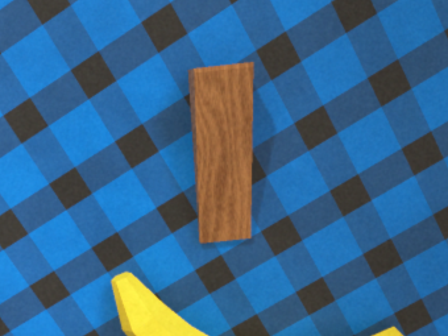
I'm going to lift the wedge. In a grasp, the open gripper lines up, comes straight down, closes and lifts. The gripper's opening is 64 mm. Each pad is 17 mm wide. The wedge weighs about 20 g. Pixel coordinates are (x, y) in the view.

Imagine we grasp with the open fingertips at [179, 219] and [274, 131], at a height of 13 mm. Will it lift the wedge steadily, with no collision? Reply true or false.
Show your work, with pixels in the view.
Way in: clear.
The fingers overlap it by 4 mm from their tips.
They meet a corner or a slope.
That's too steep for friction to hold.
Answer: false
